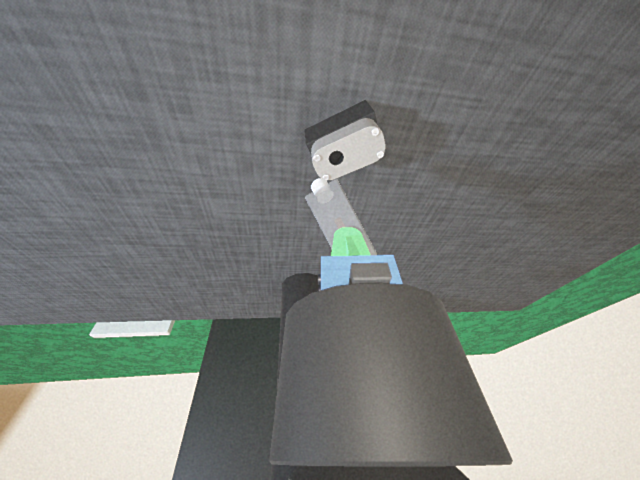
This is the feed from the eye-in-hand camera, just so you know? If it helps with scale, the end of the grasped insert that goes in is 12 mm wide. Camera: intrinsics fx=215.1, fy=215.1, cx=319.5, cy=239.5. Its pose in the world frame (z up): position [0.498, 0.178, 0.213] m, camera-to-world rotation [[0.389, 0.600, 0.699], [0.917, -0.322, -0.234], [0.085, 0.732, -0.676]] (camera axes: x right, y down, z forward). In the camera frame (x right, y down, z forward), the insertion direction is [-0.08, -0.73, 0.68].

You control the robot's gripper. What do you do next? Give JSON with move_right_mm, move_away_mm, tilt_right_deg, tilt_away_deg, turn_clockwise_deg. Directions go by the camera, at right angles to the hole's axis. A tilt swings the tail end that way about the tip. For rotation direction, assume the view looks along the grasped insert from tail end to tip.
{"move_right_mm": 16.8, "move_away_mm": -1.3, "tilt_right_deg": -13, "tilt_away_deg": -12, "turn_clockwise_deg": 0}
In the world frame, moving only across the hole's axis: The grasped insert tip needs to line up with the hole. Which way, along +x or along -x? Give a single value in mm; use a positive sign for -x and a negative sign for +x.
-1.8
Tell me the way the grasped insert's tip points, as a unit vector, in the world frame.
[-0.23, -0.19, -0.95]
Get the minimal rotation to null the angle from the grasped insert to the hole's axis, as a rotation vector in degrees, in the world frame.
[11, -14, 0]
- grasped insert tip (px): [319, 184]
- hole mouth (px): [336, 158]
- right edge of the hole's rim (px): [343, 156]
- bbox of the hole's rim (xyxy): [328, 150, 343, 165]
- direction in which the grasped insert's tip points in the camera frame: [-0.34, -0.78, 0.53]
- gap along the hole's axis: 29.0 mm
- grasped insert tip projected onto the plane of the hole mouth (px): [316, 164]
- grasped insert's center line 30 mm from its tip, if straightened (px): [323, 211]
